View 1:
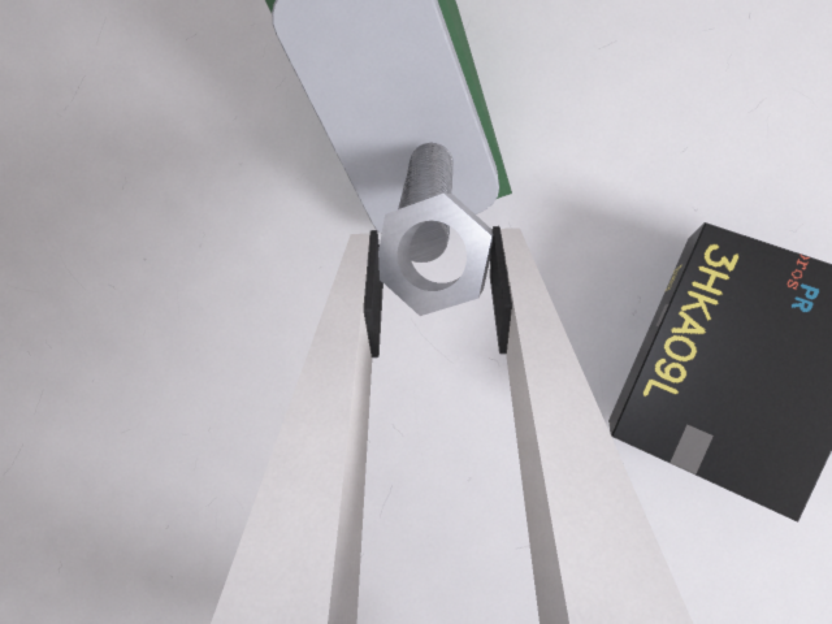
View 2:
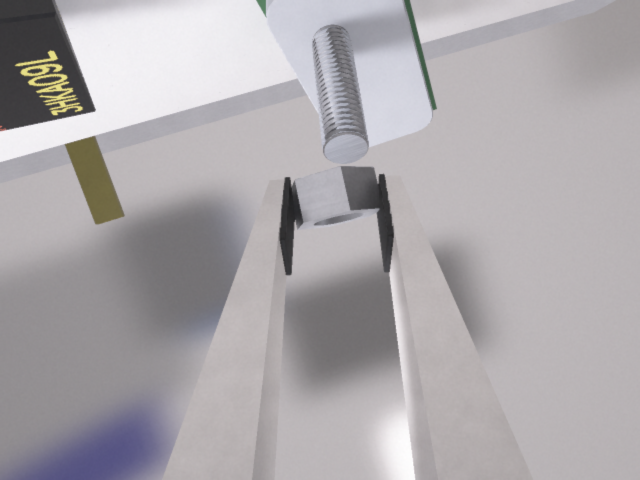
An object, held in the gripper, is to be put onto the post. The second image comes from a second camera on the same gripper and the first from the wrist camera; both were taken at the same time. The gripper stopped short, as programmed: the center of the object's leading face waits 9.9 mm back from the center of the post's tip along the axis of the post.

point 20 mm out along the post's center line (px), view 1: [414, 278]
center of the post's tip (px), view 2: [345, 149]
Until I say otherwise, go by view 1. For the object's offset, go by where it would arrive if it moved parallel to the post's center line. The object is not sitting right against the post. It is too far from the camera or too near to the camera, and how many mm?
Too near to the camera, by 2.9 mm.
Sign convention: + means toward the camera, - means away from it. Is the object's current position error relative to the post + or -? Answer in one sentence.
The error is +.
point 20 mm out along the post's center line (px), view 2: [352, 199]
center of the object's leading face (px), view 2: [330, 178]
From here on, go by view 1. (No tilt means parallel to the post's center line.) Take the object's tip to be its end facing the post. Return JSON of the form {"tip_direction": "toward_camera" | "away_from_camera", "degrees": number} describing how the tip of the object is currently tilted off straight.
{"tip_direction": "away_from_camera", "degrees": 23}
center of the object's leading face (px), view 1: [441, 250]
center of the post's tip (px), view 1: [420, 239]
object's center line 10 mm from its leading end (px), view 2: [336, 208]
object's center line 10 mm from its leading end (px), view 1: [434, 254]
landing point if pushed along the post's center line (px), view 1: [442, 232]
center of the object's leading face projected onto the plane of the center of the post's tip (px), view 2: [327, 155]
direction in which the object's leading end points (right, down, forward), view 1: [0.20, -0.18, 0.96]
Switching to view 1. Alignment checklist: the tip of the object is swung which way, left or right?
right
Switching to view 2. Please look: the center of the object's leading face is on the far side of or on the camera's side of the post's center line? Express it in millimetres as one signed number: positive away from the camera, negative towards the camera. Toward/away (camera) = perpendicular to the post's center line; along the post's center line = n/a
1.7
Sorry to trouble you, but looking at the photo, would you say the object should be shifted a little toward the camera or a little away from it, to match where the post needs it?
toward
